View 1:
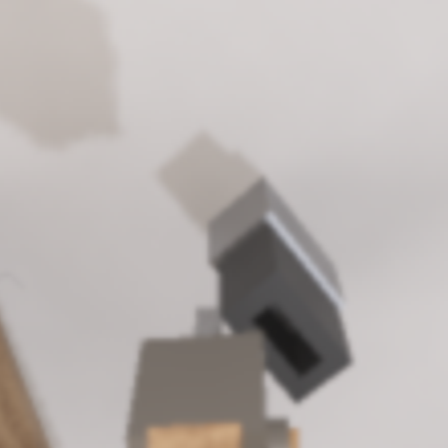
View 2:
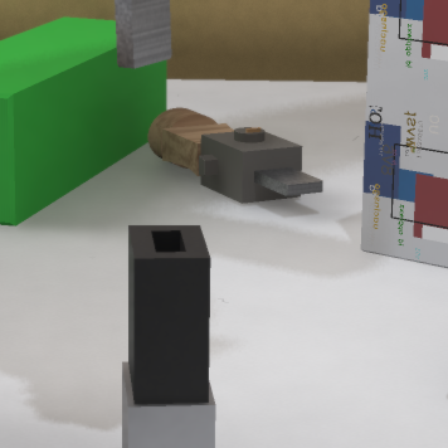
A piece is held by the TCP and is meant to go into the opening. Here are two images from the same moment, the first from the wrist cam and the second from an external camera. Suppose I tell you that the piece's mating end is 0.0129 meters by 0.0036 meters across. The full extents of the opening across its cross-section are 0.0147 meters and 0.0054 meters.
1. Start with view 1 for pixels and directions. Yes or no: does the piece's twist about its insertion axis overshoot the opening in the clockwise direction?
Yes
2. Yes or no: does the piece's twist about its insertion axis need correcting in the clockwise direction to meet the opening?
No
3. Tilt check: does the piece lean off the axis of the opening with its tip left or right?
right
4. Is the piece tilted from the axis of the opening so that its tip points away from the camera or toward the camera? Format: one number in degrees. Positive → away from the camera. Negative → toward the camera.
-1
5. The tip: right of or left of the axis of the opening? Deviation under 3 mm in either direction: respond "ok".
left
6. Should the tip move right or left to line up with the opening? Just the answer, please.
right
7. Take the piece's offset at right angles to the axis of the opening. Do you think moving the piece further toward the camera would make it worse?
Yes
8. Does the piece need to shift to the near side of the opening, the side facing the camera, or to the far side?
far
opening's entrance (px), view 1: (287, 340)
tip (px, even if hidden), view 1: (211, 346)
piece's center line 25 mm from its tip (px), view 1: (207, 424)
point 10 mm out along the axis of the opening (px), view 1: (291, 364)
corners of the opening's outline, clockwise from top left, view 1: (250, 320), (274, 301), (323, 360), (300, 378)
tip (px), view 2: (145, 62)
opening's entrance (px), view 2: (168, 241)
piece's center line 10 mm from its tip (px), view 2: (142, 8)
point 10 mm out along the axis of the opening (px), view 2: (168, 187)
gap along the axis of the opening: 29.3 mm
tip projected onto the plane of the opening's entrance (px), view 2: (144, 216)
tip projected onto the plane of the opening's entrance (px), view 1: (208, 277)
